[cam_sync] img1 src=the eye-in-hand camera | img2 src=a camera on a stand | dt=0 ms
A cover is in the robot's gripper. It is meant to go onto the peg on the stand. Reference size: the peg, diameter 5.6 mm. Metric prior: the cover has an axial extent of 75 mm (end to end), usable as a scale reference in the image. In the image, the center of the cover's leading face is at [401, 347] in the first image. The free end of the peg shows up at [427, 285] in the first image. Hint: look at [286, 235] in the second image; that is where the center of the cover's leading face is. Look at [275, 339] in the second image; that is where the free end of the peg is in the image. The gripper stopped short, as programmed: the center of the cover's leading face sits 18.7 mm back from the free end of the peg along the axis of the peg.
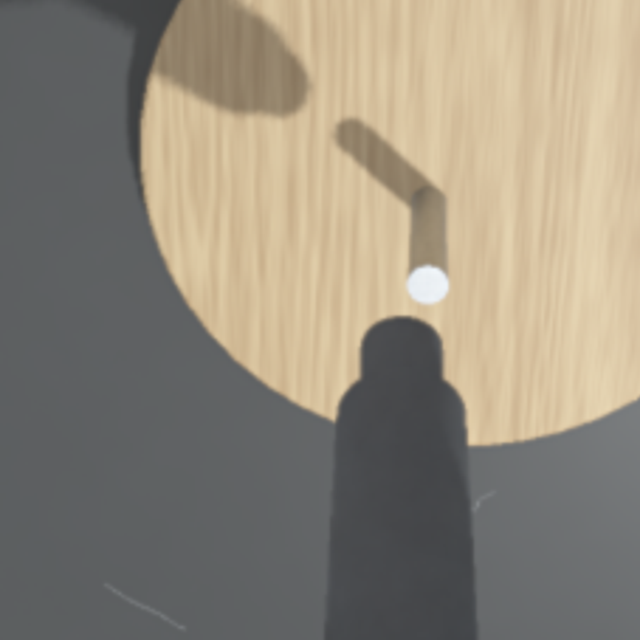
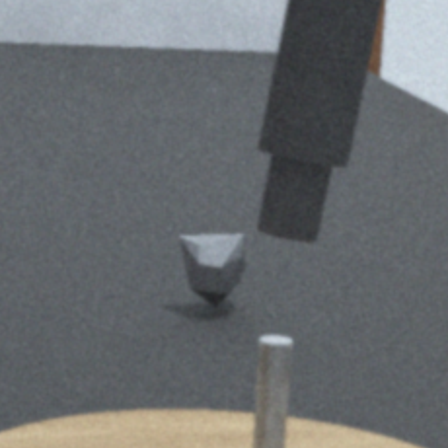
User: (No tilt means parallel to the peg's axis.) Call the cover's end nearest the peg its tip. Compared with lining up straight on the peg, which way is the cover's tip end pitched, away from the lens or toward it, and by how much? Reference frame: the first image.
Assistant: Toward the lens, 9.0°

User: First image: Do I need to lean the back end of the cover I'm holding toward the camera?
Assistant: Yes.
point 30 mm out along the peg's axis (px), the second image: [287, 165]
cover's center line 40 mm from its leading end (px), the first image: [401, 590]

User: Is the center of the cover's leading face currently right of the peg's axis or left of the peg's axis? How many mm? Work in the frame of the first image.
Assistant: left, 3.1 mm

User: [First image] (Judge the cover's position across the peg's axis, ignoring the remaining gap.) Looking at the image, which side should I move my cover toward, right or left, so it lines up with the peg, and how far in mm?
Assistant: Right, 3.1 mm
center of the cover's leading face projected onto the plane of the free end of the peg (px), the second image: [279, 344]
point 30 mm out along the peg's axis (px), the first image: [426, 400]
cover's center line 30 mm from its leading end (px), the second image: [323, 57]
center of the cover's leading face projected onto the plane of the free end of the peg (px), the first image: [404, 279]

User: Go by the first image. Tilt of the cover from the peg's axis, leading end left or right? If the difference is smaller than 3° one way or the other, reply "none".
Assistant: none
